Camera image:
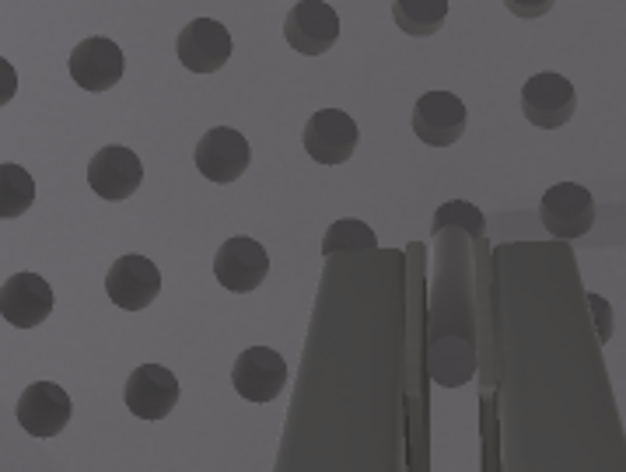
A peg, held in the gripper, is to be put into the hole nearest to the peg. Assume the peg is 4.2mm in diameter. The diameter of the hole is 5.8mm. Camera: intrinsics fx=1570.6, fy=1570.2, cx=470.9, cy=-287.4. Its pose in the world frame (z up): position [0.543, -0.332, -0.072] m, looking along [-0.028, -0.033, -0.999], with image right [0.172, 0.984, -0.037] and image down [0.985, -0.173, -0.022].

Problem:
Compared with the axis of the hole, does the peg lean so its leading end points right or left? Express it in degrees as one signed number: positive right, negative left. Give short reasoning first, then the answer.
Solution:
Leading end at [452, 246]
20 mm back along its center line: [451, 323]
If it were straight, that would be at [440, 318]
The difference has a component of 11.4 px right
At about 11.46 px/mm, that's 11.4 / 11.46 = 1.0 mm
Its rear end leans asin(1.0 / 20) = 3° that way, so its leading end points left
=> -3

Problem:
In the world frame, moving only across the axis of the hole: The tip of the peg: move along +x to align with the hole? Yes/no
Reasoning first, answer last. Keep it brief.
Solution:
Move right ≈ 0.3 mm, along [0.32, 0.95, 0.00]
Move farther from the camera ≈ -0.9 mm, along [0.95, -0.32, 0.00]
x: 0.3 × 0.32 + -0.9 × 0.95 = -0.8 mm
=> No

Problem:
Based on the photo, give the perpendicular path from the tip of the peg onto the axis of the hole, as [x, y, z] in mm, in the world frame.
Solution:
[-0.7, 0.6, 0.0]

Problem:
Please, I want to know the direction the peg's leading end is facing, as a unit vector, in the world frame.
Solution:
[-0.03, -0.04, -1.00]

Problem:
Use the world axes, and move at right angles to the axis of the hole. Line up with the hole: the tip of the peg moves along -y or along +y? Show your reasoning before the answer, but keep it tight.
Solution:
Move right ≈ 0.3 mm, along [0.32, 0.95, 0.00]
Move farther from the camera ≈ -0.9 mm, along [0.95, -0.32, 0.00]
y: 0.3 × 0.95 + -0.9 × -0.32 = 0.6 mm
=> +y

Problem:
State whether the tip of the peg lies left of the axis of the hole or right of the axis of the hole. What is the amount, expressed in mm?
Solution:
0.3 mm left

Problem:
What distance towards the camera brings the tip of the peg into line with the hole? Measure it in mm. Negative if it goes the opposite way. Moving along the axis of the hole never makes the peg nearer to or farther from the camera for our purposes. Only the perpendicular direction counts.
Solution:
+0.9

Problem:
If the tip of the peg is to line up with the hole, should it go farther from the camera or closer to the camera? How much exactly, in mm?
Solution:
0.9 mm closer
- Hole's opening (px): [458, 228]
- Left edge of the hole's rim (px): [430, 223]
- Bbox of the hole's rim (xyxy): [429, 199, 486, 257]
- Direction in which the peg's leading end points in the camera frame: [-0.01, 0.00, 1.00]
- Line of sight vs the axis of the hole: 17 degrees
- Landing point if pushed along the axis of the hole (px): [453, 236]
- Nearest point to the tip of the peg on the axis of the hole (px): [456, 238]
